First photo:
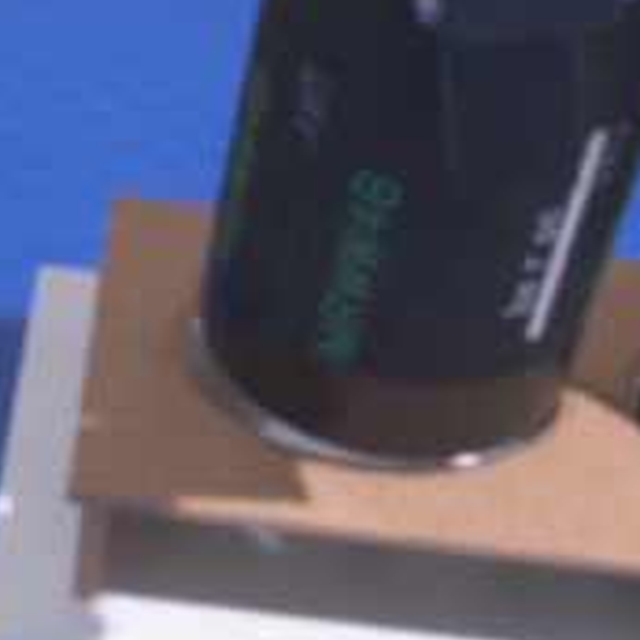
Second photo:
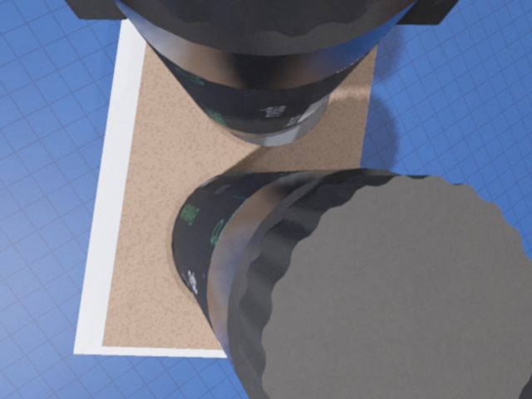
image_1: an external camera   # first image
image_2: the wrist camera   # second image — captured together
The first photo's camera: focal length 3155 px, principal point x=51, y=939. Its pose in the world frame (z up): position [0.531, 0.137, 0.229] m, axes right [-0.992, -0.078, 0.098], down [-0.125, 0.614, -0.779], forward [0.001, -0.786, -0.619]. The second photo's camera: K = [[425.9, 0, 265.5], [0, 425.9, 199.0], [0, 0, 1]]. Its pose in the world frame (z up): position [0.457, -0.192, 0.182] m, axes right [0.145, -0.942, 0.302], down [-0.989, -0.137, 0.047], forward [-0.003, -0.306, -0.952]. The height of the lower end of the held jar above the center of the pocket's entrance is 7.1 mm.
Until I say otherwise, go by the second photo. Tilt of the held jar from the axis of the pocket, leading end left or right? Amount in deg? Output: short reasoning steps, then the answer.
Leading end at x=258, y=65
50 mm back along its center line: x=260, y=4
If it were straight, that would be at x=323, y=8
The difference has a component of 60.4 px left
At about 4.37 px/mm, that's 60.4 / 4.37 = 13.8 mm
Its tail end leans asin(13.8 / 50) = 16° that way, so its leading end points right
Final answer: 16° right

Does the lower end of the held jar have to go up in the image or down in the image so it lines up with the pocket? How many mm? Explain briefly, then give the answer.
Leading end at x=258, y=65, pocket at x=268, y=74
Gap along the axis ≈ 7.1 mm
Pushed straight in, it lands at x=252, y=70
Its miss has a component of 2.1 px up in the image
Scale that way ≈ 2.91 px/mm
Offset = 2.1 / 2.91 = 0.7 mm
Final answer: 0.7 mm down
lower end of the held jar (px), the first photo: x=382, y=334
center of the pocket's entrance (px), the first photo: x=371, y=362
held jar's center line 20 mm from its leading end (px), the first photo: x=415, y=214
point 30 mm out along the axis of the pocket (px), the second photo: x=301, y=49
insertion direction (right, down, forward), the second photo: [-0.30, -0.05, 0.95]
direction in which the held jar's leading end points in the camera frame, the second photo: [-0.03, -0.05, 1.00]
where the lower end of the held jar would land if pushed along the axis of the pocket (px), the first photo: x=373, y=384
